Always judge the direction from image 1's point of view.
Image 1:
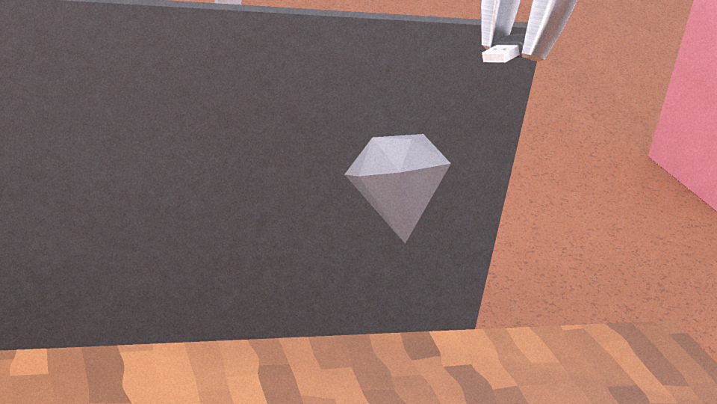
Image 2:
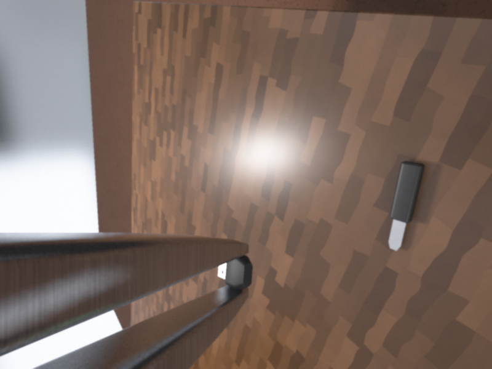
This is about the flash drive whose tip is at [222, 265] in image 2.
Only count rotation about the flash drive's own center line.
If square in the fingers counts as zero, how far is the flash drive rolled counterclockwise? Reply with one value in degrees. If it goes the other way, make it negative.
7.7
